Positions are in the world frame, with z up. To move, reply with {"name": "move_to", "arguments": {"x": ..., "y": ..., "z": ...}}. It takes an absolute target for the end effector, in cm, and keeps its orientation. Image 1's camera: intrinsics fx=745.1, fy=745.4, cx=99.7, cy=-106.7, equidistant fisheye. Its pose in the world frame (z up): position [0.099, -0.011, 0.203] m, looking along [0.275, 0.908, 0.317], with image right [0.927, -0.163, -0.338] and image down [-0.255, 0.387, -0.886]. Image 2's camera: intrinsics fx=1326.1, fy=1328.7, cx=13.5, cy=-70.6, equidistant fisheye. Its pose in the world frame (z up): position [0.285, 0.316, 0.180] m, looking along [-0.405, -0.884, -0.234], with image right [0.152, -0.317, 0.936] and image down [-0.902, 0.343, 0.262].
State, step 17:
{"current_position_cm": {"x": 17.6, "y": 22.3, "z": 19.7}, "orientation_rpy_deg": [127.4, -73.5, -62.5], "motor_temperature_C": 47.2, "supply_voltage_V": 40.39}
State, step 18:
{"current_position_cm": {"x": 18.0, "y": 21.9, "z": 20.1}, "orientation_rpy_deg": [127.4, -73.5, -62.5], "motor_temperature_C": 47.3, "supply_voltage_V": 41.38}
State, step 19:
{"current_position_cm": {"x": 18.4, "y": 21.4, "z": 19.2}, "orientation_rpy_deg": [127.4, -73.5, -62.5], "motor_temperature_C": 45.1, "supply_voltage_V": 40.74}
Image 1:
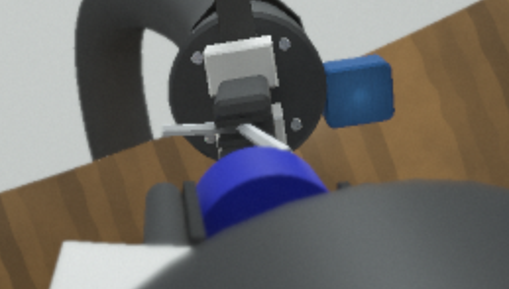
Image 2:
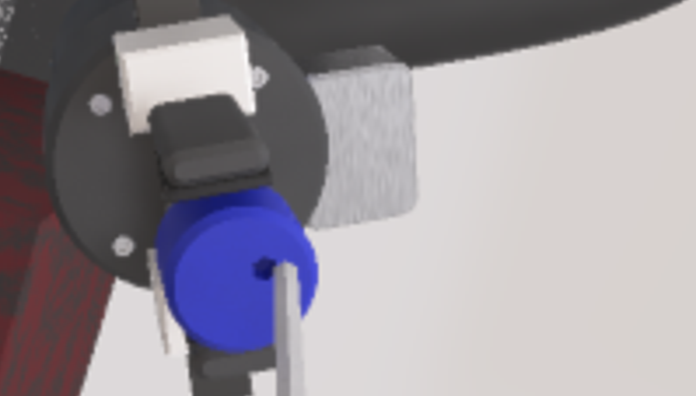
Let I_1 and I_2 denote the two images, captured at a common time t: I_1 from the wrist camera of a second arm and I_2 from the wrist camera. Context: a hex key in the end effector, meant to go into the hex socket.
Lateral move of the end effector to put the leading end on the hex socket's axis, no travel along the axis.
{"name": "move_to", "arguments": {"x": 17.7, "y": 21.6, "z": 19.5}}
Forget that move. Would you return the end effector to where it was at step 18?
{"name": "move_to", "arguments": {"x": 18.0, "y": 21.9, "z": 20.1}}
